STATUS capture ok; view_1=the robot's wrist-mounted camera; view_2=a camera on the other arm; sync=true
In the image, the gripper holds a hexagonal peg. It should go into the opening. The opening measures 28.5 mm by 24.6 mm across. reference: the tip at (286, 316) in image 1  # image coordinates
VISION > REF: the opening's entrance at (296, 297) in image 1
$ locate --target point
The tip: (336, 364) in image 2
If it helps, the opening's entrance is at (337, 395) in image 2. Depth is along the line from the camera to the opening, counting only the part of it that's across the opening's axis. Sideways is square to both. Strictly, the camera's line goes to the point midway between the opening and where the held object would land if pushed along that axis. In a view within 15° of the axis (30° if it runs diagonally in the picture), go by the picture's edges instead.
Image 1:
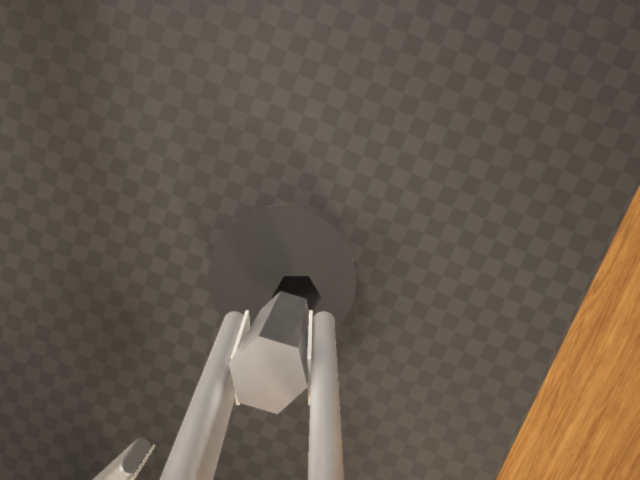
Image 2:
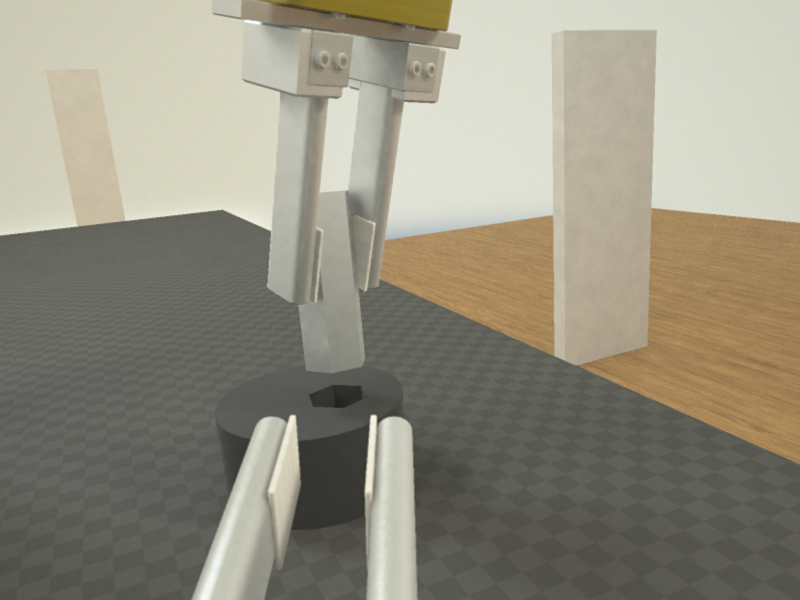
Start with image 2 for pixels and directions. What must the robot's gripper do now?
Swing the hexagonal peg's rear end 5 degrees to the near side, pivoting on its tip. Turn it 17 degrees counterclockwise, as seen from its rear end. Shift the hexagonal peg 0.7 mm left and 6.3 mm to the far side. Then slide it straight in.
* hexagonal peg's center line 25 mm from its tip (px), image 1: (282, 330)
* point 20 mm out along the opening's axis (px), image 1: (292, 308)
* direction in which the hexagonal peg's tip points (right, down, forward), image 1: [0.00, -0.07, 1.00]
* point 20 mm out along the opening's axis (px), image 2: (333, 354)
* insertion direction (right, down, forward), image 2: [0.07, 0.96, 0.26]
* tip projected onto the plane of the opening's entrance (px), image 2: (340, 401)
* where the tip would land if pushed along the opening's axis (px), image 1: (291, 306)
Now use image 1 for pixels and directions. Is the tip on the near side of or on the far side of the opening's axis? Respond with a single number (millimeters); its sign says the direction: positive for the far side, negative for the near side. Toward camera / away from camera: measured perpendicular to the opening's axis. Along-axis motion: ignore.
6.2
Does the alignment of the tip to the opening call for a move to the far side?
no
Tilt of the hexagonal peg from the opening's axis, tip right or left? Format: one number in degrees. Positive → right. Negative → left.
-1
